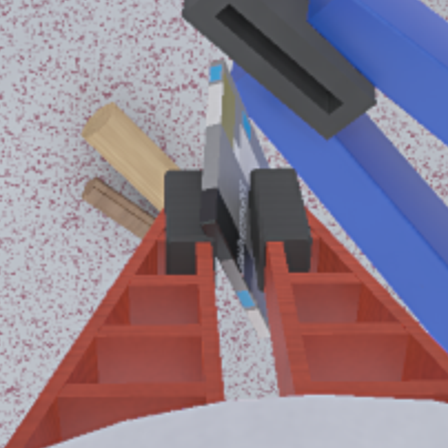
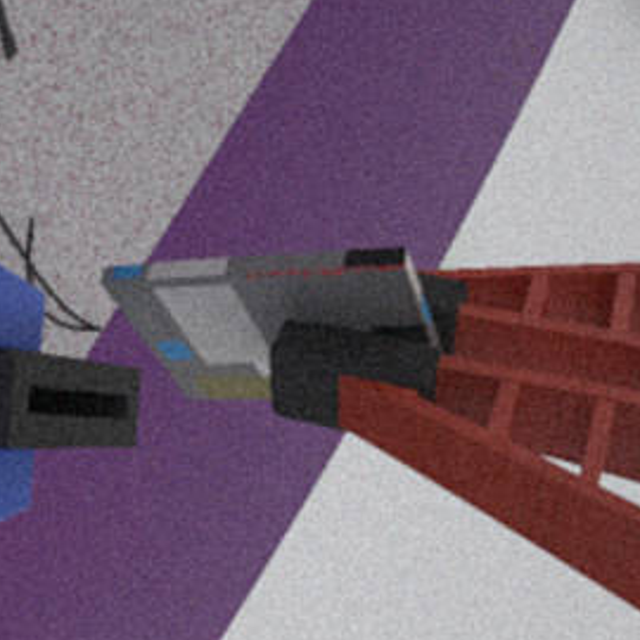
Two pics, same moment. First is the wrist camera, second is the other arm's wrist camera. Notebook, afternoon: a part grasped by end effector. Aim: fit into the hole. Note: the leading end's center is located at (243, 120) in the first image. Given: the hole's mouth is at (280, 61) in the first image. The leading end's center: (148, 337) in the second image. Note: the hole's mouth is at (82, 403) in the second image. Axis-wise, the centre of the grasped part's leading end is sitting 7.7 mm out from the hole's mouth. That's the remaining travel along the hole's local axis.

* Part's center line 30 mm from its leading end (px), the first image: (238, 272)
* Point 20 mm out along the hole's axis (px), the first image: (280, 137)
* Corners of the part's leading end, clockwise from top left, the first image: (210, 61), (224, 57), (272, 173), (259, 175)
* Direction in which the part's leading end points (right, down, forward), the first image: [0.10, -0.71, 0.70]
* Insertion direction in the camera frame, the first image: [0.13, -0.63, 0.77]
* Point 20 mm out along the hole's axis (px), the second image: (249, 416)
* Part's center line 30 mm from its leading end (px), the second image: (412, 329)
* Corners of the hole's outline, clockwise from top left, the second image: (29, 385), (128, 394), (126, 419), (27, 414)
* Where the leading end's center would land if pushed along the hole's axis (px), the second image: (87, 335)
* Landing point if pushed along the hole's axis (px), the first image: (244, 92)
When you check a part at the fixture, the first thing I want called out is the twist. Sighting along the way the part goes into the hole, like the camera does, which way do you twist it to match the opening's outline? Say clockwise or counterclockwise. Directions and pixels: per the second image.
counterclockwise
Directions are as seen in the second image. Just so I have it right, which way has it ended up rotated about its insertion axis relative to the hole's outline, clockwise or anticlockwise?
Clockwise
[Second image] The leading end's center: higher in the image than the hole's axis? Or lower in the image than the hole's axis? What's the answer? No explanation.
Higher
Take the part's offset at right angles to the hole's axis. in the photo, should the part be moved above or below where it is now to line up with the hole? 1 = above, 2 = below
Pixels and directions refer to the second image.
2
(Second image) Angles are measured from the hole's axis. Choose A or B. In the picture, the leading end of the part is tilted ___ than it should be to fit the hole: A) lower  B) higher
A
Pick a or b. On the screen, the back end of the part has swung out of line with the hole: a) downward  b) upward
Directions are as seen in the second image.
b
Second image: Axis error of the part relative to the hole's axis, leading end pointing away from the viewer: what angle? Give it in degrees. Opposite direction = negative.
4.9
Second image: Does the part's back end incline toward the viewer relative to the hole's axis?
Yes
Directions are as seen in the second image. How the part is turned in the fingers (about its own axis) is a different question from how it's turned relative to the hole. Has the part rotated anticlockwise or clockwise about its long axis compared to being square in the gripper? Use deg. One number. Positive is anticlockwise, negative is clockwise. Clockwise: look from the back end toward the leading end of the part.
20.5
